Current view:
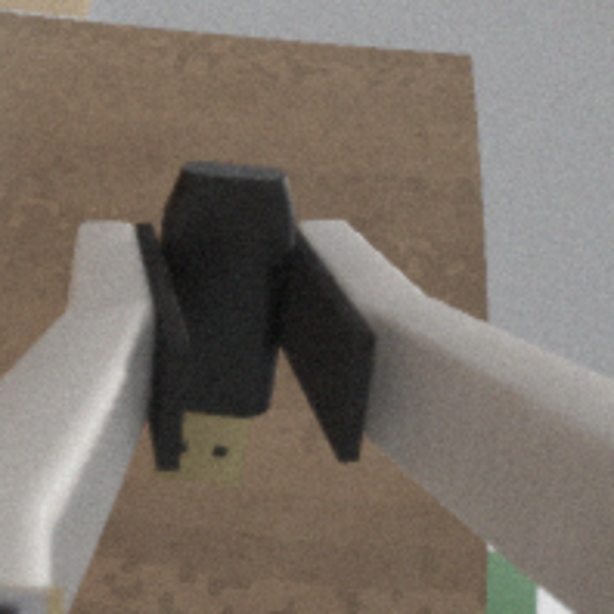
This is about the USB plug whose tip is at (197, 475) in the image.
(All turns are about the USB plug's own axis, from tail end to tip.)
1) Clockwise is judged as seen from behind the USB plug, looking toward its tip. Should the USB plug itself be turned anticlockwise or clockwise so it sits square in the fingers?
Anticlockwise
